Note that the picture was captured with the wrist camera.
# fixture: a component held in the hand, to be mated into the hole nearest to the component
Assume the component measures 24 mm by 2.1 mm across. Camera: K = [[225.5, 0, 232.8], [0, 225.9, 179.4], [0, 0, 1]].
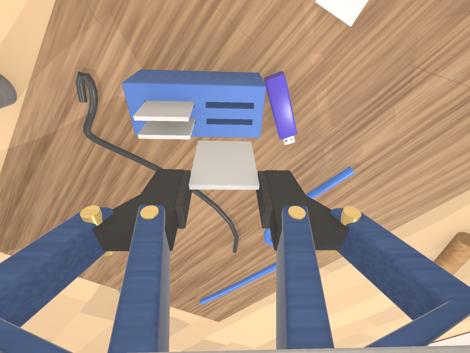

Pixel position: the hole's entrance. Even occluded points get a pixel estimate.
[229, 121]

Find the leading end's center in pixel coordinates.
[224, 142]

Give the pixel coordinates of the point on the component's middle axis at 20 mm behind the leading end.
[224, 167]

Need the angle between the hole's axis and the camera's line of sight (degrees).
22.9 deg

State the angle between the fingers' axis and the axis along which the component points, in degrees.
0.0 deg

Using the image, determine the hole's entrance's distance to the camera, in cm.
12.6 cm

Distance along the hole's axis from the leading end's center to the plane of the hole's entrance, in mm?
24.3 mm

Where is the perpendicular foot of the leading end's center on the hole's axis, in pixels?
[230, 143]

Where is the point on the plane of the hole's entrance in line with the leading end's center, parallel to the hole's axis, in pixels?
[224, 121]

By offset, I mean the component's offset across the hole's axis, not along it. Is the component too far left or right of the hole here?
left

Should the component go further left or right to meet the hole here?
right
